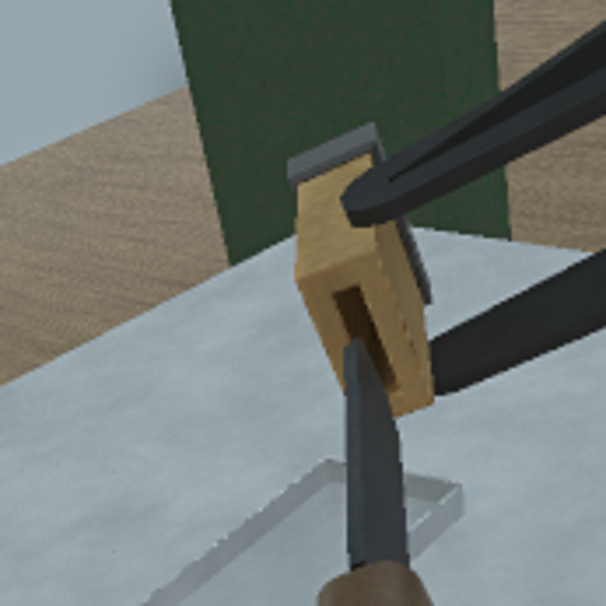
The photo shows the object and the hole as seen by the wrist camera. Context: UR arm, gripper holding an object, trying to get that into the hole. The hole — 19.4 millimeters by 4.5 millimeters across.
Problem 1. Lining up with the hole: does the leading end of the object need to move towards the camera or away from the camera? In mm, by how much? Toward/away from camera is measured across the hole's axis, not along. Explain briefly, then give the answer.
Leading end at [371, 367], hole at [367, 345]
Gap along the axis ≈ 9.0 mm
Pushed straight in, it lands at [369, 339]
Its miss has a component of 5.8 px towards the camera
Scale that way ≈ 5.92 px/mm
Offset = 5.8 / 5.92 = 1.0 mm
Answer: away, 1.0 mm

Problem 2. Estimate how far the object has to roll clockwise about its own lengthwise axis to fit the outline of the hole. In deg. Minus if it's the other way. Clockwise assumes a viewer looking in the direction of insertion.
2

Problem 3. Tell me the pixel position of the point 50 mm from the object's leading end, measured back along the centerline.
[380, 559]

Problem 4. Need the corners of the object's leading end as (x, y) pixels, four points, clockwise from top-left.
[354, 338], [360, 335], [387, 395], [381, 397]

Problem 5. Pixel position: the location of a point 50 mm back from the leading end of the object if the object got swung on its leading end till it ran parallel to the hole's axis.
[380, 559]
